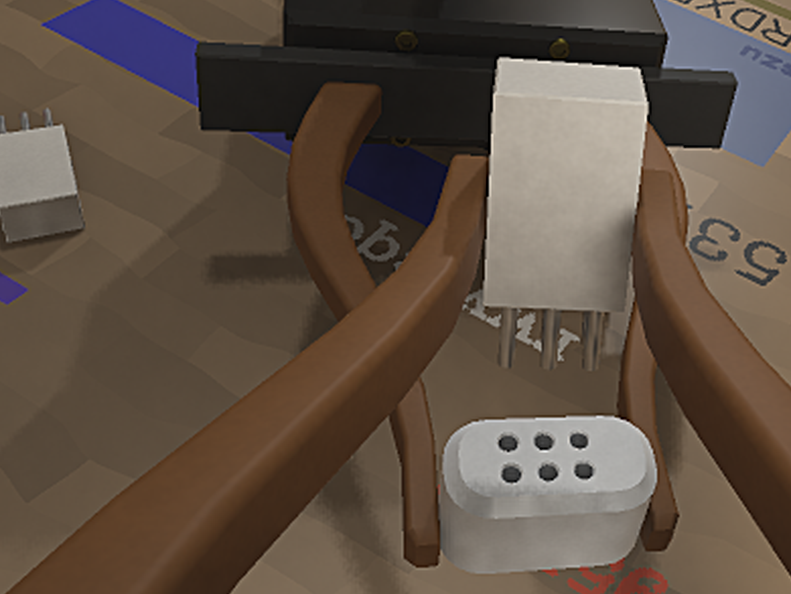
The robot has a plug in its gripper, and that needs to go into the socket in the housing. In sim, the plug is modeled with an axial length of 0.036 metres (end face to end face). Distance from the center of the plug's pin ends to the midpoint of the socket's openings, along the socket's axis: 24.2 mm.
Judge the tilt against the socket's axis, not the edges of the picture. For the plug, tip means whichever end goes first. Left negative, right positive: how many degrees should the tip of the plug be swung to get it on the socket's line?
-6°
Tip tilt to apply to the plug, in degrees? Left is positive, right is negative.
+6°
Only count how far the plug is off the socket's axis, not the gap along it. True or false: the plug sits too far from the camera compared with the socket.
False
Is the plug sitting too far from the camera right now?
No
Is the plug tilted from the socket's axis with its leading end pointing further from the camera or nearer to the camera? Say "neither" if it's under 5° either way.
nearer
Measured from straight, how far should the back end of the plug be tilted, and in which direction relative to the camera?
14°, toward the camera
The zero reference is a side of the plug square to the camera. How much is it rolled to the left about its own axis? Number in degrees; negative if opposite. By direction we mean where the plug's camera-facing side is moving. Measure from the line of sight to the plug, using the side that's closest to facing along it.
-3
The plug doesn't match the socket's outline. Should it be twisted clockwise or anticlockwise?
anticlockwise
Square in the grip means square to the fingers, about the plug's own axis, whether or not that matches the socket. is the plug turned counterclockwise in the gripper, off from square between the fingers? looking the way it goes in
yes
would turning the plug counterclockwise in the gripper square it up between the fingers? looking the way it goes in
no
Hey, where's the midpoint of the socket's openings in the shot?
(546, 456)
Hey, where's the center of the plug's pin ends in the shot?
(548, 352)
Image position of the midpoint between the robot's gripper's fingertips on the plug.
(562, 184)
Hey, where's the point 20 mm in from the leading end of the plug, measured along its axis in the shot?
(560, 209)
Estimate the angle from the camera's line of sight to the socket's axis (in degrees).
36
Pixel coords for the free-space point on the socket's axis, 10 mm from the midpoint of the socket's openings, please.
(556, 412)
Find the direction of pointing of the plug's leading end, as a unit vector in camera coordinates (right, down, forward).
[-0.11, 0.89, 0.44]
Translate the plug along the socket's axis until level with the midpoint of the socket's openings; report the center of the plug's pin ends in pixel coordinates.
(524, 466)
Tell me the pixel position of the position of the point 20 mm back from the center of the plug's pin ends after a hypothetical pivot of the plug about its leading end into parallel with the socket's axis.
(572, 236)
